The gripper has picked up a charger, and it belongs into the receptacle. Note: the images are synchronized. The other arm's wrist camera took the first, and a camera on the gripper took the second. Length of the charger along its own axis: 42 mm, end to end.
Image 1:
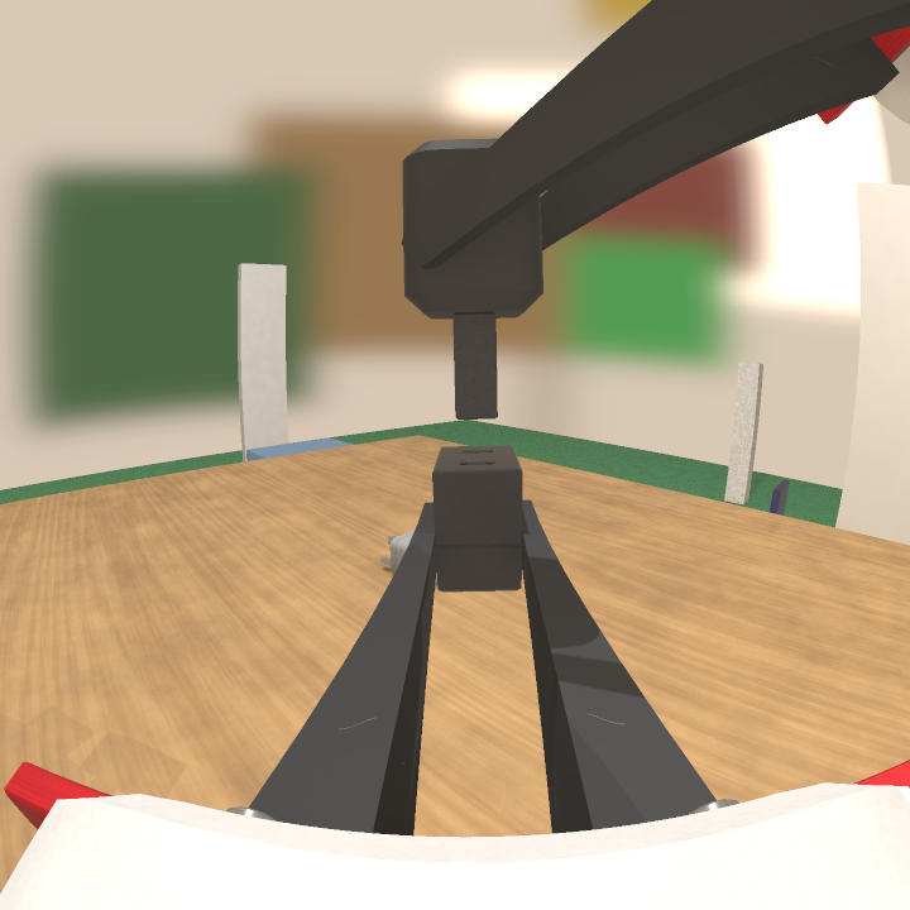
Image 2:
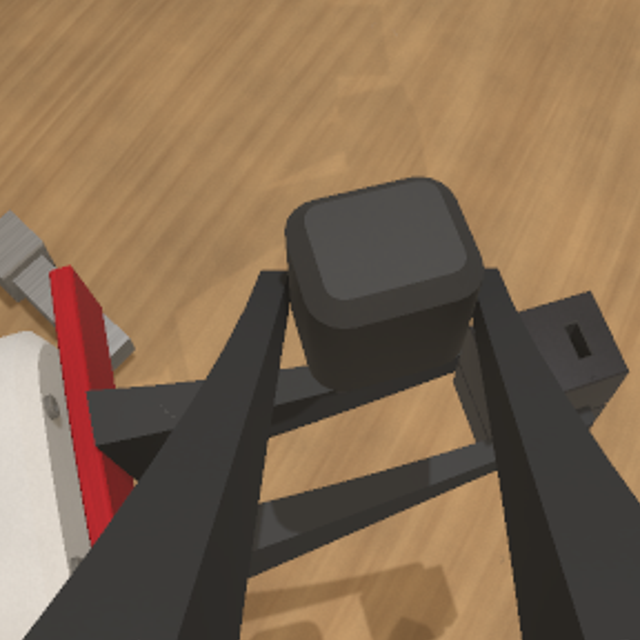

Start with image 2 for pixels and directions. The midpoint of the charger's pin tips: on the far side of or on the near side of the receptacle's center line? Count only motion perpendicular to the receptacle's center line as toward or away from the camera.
near side
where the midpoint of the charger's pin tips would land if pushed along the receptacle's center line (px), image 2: [369, 401]
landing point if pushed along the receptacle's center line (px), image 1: [478, 503]
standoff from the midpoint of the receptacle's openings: 15.4 mm
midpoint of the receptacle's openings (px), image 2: [549, 348]
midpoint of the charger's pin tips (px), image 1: [476, 413]
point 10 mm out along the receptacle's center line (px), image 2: [560, 325]
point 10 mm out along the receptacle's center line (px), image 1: [476, 415]
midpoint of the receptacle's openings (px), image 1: [477, 456]
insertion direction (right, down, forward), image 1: [0.03, 0.97, 0.23]
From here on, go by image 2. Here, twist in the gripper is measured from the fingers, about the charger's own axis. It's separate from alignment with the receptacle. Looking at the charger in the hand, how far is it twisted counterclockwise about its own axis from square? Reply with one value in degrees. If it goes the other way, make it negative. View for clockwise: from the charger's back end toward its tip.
+17
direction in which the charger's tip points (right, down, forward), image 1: [0.02, 0.97, 0.22]
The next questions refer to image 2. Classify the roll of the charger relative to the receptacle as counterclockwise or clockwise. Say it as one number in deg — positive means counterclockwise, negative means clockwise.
0
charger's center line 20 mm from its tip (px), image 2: [377, 315]
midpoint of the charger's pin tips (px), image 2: [372, 368]
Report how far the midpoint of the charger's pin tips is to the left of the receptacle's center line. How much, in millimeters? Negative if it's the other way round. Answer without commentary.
+30.2
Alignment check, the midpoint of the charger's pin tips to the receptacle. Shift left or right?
right
